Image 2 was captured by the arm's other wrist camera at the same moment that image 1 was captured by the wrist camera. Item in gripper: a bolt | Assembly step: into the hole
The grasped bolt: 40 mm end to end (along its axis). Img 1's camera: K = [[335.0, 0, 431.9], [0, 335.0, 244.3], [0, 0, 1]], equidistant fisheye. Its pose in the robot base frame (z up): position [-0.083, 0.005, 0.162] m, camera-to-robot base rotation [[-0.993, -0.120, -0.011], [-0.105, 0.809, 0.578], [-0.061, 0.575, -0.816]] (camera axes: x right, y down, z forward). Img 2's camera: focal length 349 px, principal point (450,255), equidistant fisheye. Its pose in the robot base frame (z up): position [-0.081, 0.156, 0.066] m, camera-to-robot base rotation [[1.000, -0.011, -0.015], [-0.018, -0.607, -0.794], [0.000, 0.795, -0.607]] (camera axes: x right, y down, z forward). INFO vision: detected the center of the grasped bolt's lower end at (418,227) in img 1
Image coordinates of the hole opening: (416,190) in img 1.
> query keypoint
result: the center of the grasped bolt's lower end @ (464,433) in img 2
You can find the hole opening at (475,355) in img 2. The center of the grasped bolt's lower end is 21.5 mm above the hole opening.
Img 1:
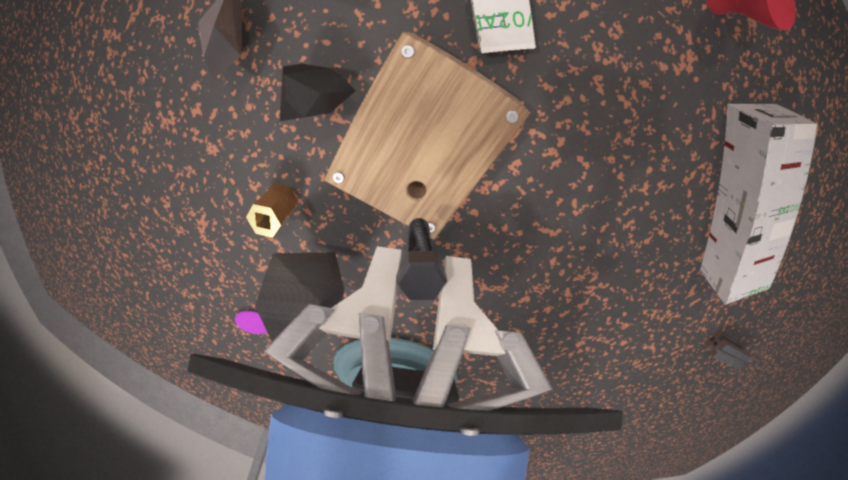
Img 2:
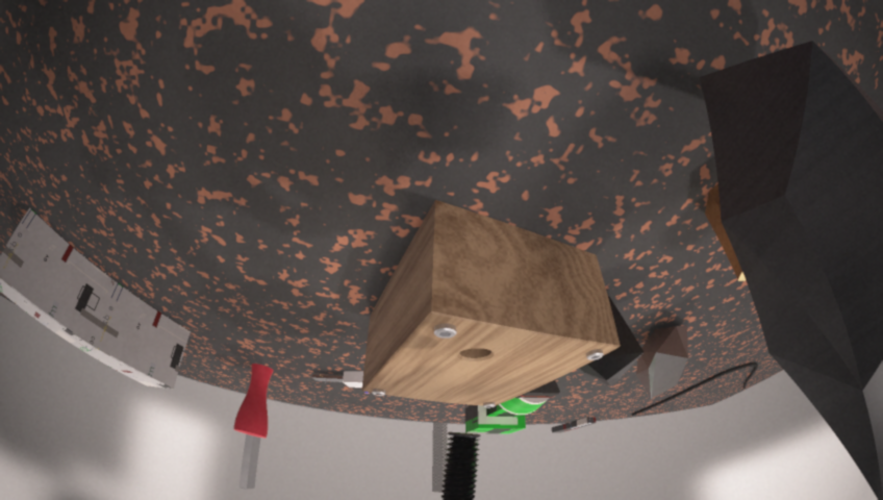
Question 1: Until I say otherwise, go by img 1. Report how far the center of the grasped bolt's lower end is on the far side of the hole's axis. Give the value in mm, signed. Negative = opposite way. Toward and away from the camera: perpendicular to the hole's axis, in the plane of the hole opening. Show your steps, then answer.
Img 1: tip at (418,227), hole at (416,190)
Img 2: tip at (464,433), hole at (475,355)
Let g be the gap along the axis, d the offset away from img 1's camera, and s the offset to the right in img 1
s ≈ 3.8 mm
In img 1 it looks 13.2 mm out along the axis: 0.45 g + 0.89 d - 0.03 s = 13.2
In img 2 it looks 18.5 mm out along the axis: 0.93 g - 0.35 d - 0.05 s = 18.5
Solving: g = 21.6 mm, d = 4.0 mm
Answer: 4.0

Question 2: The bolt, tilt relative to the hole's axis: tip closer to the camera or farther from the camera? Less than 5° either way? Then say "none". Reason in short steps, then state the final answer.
If it were straight, the bolt would be seen about 33° from end-on
It's seen about 23° from end-on
Its back end leans 33 - 23 = 10° closer to the camera, so its tip points farther from the camera
Answer: farther

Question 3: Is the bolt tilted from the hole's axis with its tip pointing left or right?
left
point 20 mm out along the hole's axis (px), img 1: (411,213)
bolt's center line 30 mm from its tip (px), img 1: (420,266)
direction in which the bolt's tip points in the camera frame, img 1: [-0.06, -0.44, 0.90]
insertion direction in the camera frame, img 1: [0.06, -0.57, 0.82]
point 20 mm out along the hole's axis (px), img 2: (477,429)
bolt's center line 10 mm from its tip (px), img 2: (460,474)
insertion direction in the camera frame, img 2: [0.00, -0.79, 0.61]
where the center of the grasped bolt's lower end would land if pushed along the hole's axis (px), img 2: (463,349)
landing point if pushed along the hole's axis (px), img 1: (423,200)

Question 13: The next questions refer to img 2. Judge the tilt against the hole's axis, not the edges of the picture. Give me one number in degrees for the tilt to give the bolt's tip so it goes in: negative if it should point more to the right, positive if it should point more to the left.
+6°

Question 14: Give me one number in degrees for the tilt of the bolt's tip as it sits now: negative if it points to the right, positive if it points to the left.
-6°
